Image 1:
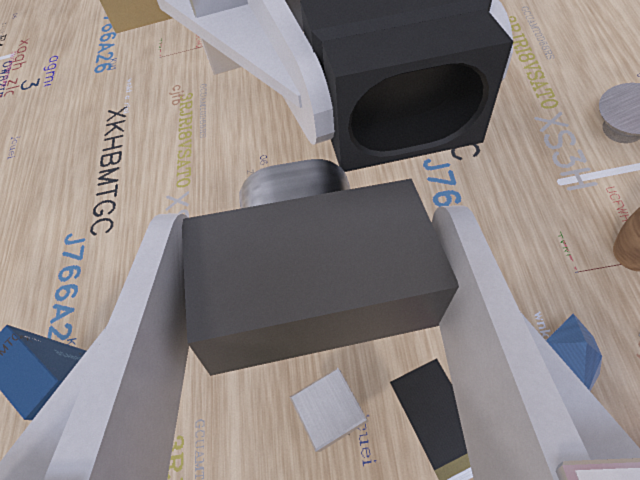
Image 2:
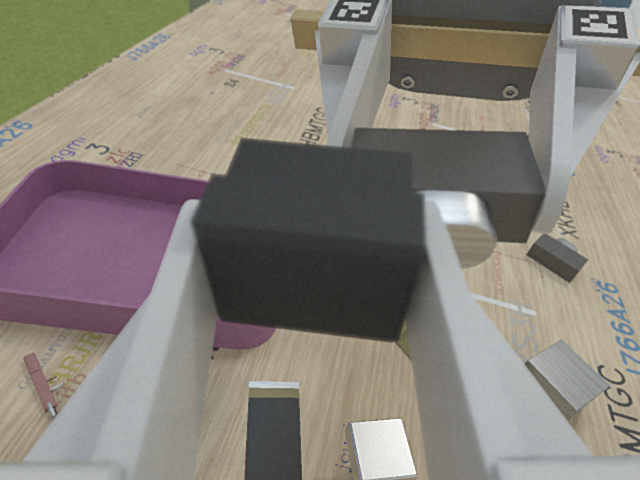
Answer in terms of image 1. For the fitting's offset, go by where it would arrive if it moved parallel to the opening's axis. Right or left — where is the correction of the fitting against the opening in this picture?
Right
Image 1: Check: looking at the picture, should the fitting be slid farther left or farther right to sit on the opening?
Farther right
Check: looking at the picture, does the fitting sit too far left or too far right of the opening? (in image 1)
Too far left
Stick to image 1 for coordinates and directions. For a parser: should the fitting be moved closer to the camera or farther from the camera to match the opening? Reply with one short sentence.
It should be moved closer to the camera.
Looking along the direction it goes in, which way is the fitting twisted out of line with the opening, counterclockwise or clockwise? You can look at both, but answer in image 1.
It's twisted 4.0° clockwise out of line.
